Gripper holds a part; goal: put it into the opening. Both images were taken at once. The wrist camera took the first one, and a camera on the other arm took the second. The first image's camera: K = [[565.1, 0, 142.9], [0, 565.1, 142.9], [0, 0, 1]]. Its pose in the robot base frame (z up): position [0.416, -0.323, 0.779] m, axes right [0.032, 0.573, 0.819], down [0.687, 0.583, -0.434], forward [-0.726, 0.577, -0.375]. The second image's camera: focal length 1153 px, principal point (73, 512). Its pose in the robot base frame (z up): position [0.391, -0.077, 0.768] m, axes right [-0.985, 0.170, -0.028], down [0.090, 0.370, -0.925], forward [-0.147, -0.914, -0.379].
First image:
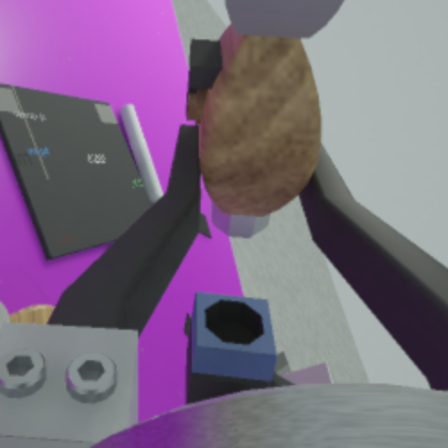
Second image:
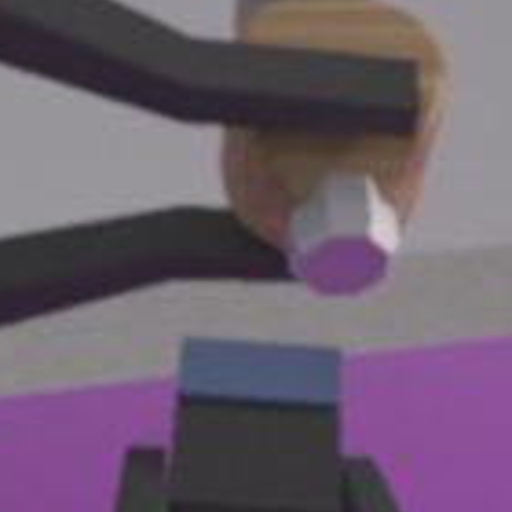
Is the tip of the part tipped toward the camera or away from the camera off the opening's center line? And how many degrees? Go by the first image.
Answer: away, 5 deg
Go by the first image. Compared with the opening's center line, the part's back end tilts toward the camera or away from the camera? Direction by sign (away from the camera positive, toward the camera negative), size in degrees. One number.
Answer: -5
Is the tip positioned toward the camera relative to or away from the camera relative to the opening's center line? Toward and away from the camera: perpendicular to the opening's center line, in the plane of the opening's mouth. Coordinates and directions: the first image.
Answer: away
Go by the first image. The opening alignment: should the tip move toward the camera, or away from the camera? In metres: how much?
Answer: toward, 0.0105 m
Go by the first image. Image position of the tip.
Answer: (237, 221)
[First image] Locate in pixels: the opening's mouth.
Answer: (233, 321)
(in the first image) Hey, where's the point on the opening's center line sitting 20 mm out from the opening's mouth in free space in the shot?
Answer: (247, 255)
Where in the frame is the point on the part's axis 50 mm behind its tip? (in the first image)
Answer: (269, 20)
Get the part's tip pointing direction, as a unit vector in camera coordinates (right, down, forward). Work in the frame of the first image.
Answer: [-0.03, 0.84, 0.54]
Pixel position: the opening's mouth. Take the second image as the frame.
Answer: (254, 386)
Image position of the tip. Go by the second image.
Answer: (343, 267)
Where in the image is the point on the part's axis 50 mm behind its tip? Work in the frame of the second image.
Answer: (316, 24)
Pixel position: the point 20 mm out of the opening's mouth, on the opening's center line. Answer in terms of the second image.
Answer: (260, 261)
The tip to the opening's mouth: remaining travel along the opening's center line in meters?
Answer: 0.0212 m
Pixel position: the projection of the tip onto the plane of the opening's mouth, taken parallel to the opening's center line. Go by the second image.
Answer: (342, 399)
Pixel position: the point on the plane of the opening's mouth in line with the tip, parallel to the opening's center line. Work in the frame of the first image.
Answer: (225, 289)
